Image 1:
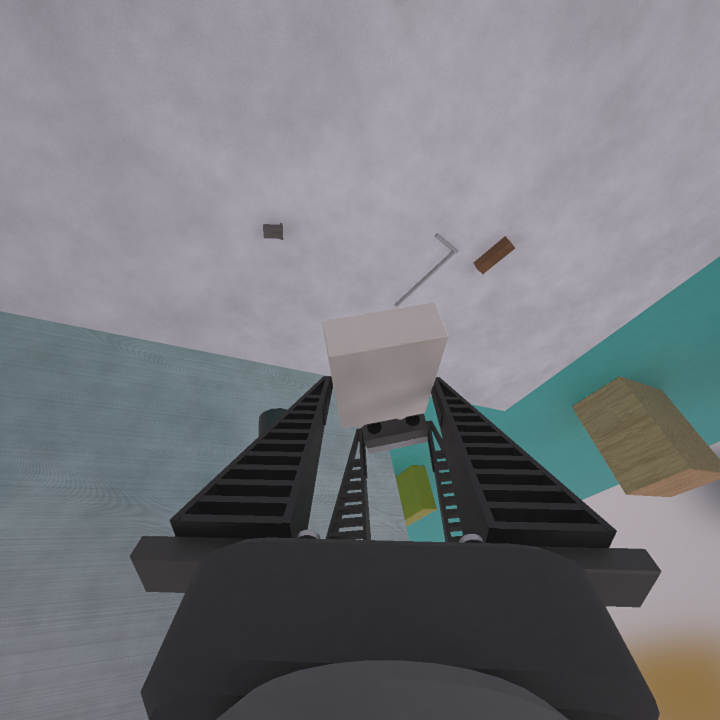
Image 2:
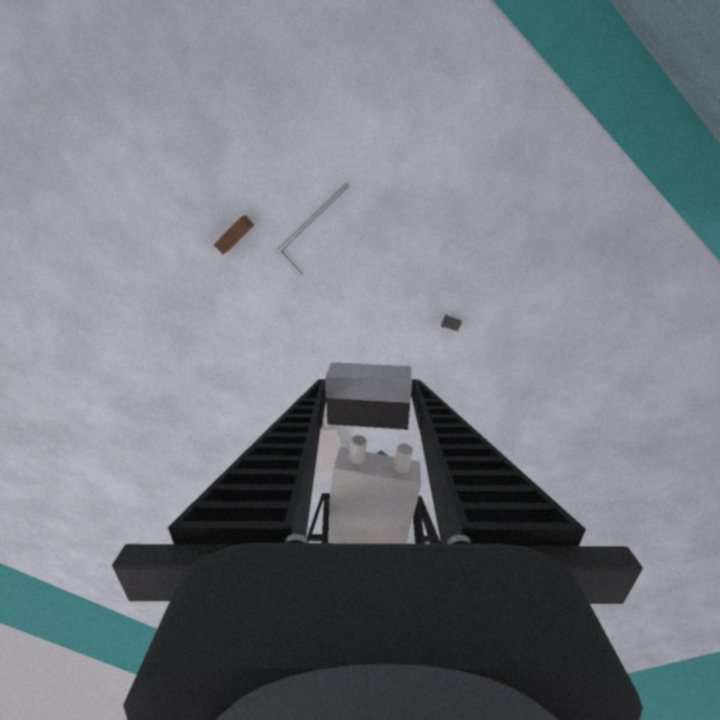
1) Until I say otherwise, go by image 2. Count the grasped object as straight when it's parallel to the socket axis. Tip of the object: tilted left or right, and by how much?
Right by 7°

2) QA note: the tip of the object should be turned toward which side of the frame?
Left

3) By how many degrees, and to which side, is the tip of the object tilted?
7° to the right

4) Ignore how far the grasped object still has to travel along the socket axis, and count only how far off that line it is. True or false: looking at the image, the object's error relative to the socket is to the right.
True
